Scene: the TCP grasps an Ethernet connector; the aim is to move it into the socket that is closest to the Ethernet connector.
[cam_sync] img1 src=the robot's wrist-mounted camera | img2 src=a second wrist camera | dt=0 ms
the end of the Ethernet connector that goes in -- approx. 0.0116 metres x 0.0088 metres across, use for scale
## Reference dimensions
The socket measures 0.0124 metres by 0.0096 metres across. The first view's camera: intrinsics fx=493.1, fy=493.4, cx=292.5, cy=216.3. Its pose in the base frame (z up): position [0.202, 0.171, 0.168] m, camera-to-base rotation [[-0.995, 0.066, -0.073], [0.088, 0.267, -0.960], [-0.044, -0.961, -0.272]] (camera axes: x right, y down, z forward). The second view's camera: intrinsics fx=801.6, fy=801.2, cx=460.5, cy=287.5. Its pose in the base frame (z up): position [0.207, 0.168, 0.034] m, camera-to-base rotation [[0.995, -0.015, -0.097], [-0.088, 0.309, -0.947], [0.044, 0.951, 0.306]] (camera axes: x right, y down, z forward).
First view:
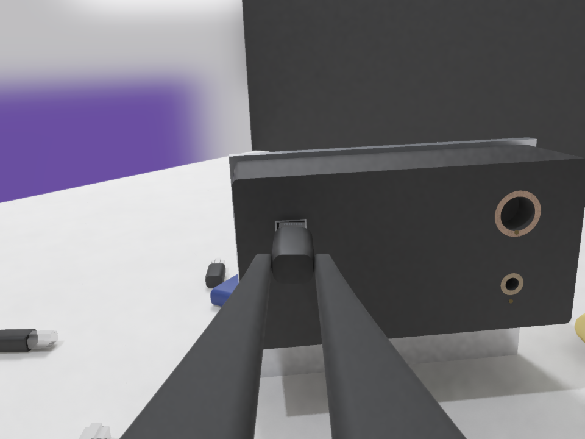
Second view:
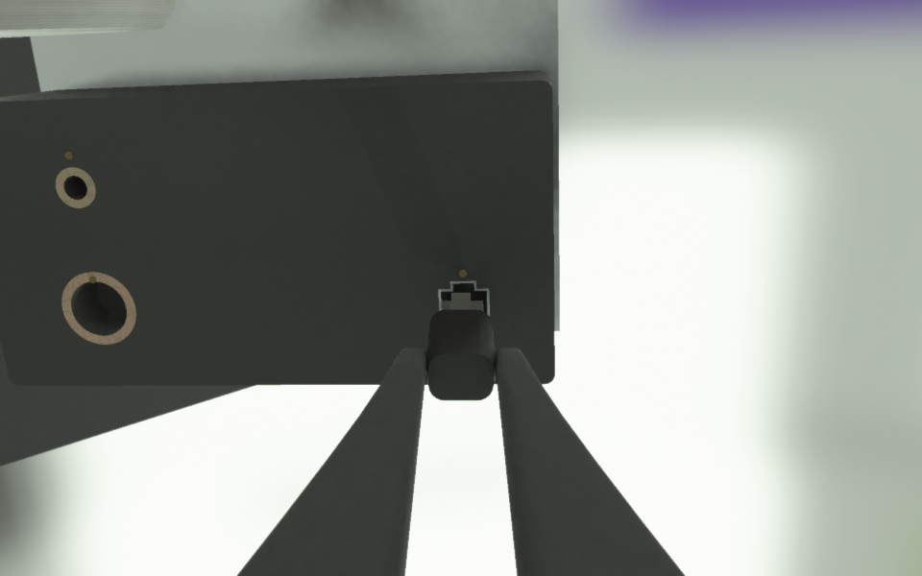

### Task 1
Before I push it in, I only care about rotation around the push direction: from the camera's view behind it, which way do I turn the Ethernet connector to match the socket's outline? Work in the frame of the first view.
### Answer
Counterclockwise

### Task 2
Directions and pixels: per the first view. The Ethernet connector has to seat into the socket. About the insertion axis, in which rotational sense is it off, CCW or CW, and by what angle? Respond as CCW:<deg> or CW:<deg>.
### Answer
CW:2.5

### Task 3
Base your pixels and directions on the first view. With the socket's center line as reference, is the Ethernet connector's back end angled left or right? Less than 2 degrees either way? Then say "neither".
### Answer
left

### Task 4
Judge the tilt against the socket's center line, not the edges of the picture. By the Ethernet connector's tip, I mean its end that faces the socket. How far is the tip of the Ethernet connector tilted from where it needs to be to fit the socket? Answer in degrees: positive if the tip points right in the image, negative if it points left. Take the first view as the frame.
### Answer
+5.2°

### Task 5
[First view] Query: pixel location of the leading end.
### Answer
(292, 229)

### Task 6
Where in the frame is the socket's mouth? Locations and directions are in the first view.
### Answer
(290, 229)

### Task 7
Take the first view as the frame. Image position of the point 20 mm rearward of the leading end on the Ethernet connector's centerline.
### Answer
(292, 245)

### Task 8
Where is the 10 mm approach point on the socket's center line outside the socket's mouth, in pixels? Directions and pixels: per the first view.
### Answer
(293, 236)

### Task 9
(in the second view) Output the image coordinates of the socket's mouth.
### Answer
(464, 304)

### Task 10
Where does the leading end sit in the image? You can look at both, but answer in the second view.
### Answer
(461, 312)

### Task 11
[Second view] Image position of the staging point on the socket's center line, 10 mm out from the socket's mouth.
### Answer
(460, 316)

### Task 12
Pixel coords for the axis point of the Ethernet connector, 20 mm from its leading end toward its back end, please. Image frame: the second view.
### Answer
(461, 338)

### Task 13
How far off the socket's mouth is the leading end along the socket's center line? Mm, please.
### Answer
4 mm

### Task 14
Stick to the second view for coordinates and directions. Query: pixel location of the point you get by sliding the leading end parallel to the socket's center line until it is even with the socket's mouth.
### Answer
(462, 307)

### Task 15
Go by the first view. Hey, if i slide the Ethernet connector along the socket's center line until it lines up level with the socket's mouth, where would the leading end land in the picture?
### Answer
(292, 227)
